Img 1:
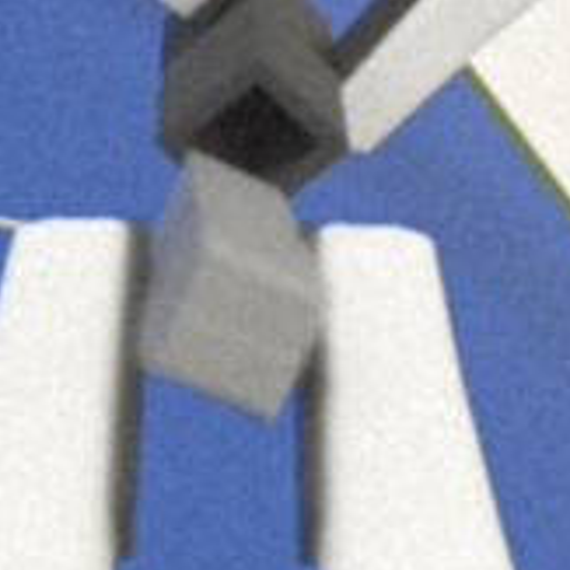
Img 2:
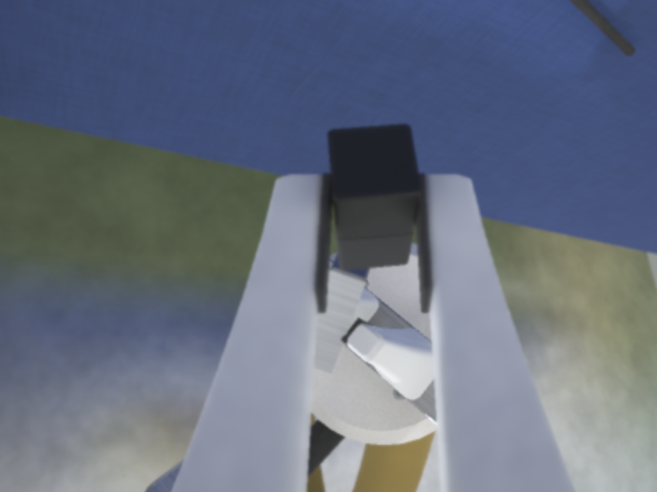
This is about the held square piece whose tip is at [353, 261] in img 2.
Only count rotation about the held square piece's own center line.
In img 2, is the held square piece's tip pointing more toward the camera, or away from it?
toward
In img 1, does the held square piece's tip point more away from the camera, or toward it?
away
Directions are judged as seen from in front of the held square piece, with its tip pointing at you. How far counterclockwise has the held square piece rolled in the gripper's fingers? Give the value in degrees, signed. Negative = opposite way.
24.2
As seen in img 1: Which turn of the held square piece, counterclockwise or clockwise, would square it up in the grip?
counterclockwise
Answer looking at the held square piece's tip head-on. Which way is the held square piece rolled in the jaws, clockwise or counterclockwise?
counterclockwise
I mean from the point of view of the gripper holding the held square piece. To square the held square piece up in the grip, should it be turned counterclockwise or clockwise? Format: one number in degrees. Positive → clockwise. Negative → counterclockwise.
-24.2
